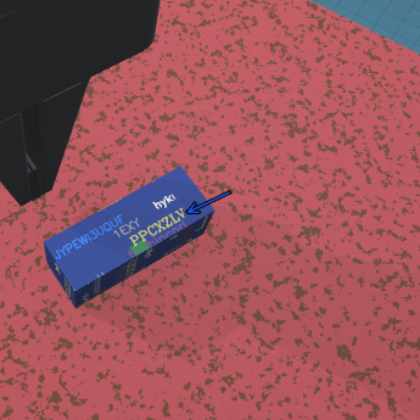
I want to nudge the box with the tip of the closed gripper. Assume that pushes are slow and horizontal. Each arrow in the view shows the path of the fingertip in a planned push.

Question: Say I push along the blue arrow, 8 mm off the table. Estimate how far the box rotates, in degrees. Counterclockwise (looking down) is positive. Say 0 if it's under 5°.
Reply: 0

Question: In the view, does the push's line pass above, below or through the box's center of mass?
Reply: Through it

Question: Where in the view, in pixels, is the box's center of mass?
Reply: [127, 237]

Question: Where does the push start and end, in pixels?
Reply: From [229, 192] to [188, 212]
